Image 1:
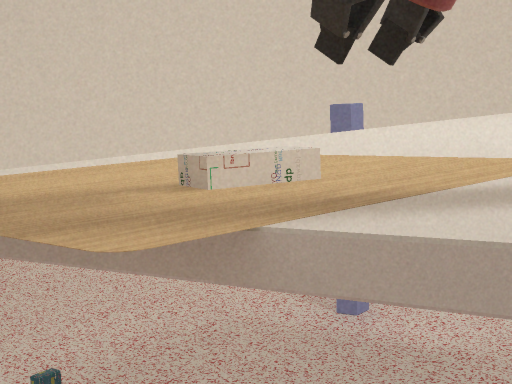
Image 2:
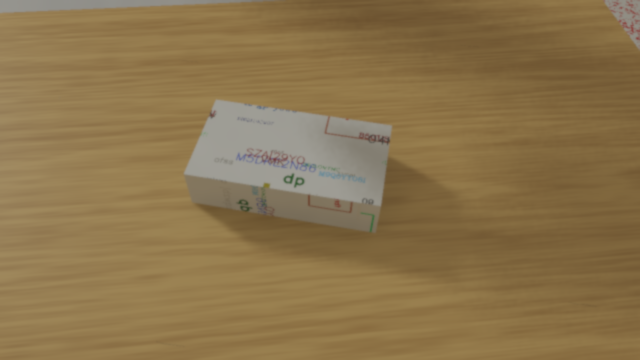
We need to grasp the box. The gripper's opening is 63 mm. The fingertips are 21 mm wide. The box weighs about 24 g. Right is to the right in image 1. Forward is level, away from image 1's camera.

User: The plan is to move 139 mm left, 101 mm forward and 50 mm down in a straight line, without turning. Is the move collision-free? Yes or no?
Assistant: Yes
